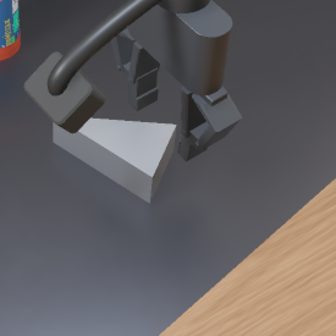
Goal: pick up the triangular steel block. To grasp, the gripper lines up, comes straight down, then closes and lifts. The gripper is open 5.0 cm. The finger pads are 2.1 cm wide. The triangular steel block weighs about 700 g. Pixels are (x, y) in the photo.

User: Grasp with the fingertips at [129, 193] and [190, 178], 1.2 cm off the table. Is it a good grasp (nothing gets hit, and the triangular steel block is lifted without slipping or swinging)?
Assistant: No.
